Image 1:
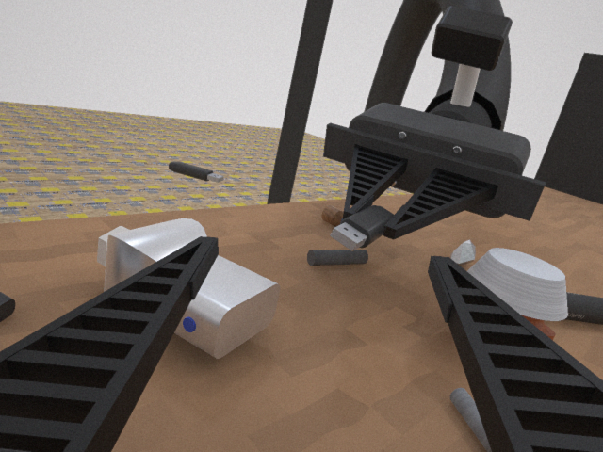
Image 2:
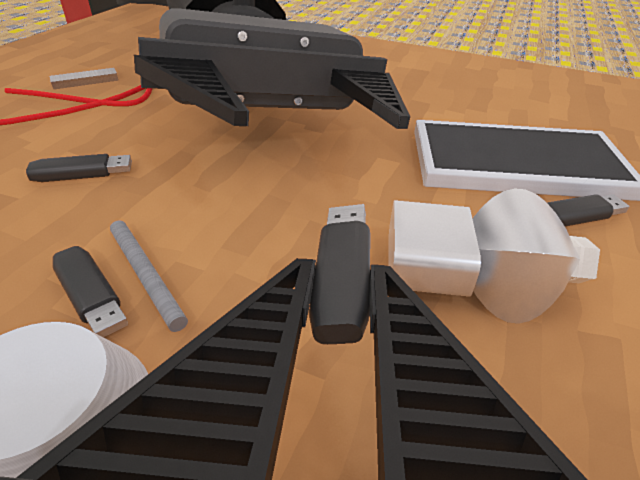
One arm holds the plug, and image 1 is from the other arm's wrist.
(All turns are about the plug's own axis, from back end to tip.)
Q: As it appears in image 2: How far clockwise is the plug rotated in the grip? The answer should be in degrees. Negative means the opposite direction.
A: -13
